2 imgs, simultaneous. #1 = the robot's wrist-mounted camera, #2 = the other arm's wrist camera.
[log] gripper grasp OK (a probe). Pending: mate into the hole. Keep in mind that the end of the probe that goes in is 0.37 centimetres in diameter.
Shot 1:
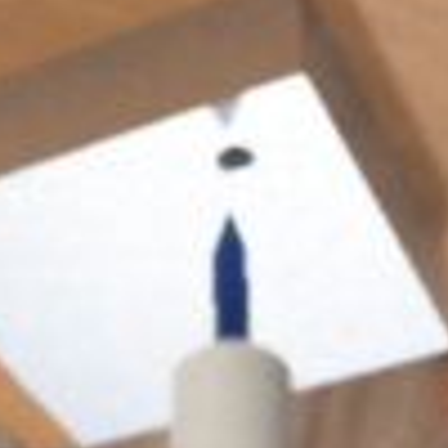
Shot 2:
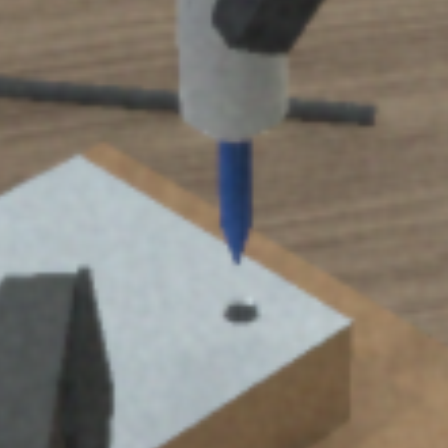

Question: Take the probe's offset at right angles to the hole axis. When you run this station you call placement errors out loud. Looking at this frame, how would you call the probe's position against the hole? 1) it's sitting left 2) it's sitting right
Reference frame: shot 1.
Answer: 1
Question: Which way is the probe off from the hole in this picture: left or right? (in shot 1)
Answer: left
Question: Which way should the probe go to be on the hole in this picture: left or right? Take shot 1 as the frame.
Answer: right
